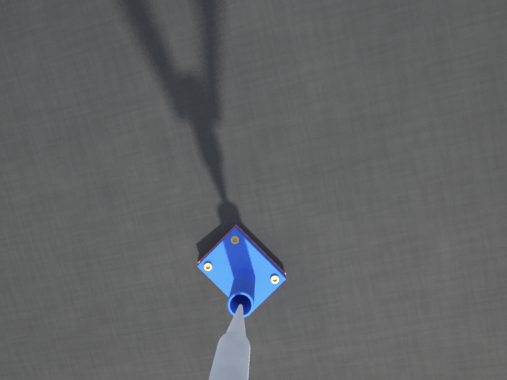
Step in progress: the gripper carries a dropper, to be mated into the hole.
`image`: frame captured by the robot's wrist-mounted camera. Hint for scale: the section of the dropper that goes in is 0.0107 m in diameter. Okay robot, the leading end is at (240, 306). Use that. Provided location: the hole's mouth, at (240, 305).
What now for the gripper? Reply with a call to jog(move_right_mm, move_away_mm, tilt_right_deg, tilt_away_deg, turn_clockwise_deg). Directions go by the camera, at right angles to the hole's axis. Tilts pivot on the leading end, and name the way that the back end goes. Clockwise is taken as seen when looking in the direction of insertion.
jog(-0.1, -0.1, 0, 0, 0)
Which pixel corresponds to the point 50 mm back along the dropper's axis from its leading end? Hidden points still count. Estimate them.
(232, 356)
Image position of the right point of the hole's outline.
(251, 306)
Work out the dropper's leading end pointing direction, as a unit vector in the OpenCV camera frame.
[0.03, -0.05, 1.00]
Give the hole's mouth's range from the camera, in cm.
19.2 cm
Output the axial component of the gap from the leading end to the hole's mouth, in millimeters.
1.3 mm
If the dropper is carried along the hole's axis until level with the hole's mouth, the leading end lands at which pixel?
(240, 305)
